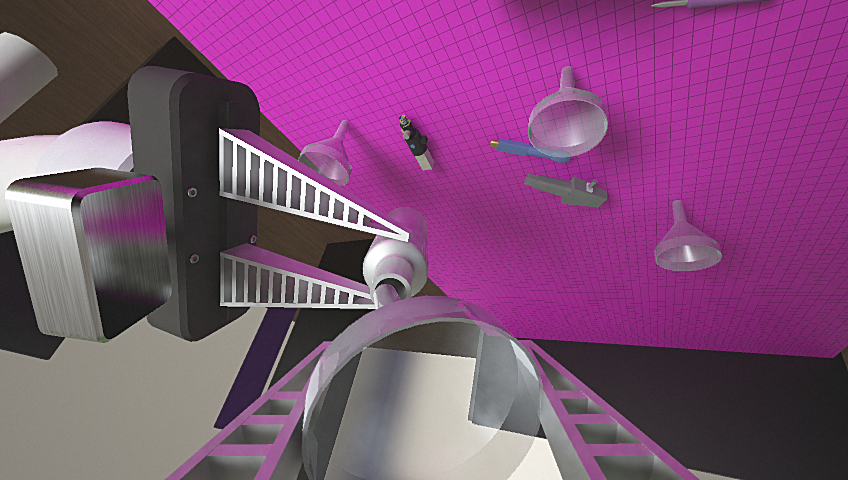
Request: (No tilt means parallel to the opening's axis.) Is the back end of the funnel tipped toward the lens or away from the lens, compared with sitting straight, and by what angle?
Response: Toward the lens, 4°
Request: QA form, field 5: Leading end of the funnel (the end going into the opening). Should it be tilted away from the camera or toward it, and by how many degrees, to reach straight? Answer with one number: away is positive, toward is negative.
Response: -4°
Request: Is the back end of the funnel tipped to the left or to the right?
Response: right
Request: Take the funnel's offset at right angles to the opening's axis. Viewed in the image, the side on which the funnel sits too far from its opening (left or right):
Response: Left
